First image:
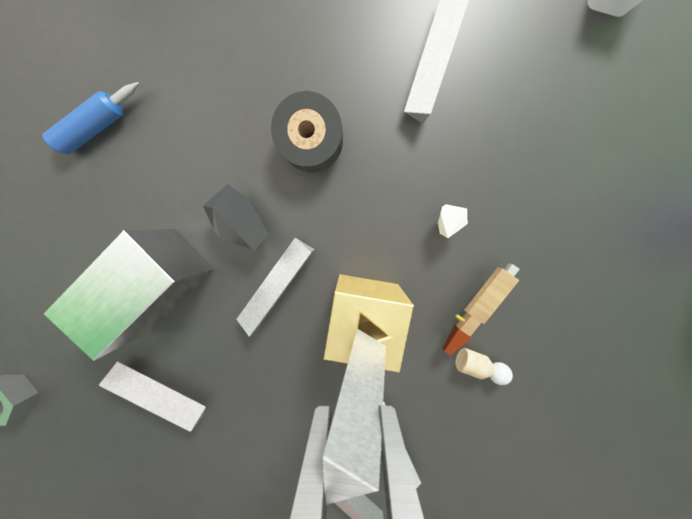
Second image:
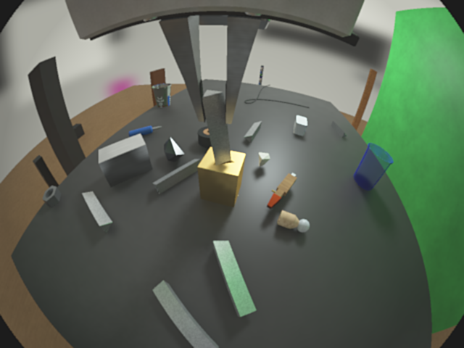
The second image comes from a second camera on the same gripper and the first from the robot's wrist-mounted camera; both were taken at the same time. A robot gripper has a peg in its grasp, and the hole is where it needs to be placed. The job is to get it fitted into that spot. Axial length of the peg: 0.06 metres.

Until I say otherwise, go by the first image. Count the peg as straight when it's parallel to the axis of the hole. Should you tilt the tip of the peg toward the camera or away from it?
away
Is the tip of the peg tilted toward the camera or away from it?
toward
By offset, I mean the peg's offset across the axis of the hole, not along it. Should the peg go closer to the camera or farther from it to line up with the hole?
Closer
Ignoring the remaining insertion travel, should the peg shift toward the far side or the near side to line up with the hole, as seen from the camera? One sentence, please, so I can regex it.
It should shift toward the near side.
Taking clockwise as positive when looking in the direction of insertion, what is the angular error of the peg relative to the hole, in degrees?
-9.6°
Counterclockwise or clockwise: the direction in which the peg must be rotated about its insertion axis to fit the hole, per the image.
clockwise
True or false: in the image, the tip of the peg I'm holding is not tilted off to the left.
True
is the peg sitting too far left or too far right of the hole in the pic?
too far left
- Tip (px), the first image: [366, 343]
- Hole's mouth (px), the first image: [367, 333]
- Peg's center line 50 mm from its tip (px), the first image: [348, 444]
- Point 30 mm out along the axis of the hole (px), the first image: [372, 369]
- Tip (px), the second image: [221, 160]
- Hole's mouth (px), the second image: [222, 159]
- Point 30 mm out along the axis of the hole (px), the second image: [224, 129]
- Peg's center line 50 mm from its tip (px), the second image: [212, 106]
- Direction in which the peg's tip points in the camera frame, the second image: [0.08, 0.67, 0.74]
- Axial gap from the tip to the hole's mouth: 2.5 mm
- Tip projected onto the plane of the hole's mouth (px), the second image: [221, 162]
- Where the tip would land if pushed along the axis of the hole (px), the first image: [366, 341]
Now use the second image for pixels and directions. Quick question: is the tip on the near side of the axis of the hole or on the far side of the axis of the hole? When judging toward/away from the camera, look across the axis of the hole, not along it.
Near side
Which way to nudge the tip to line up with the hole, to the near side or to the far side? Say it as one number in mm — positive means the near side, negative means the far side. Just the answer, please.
-3.8
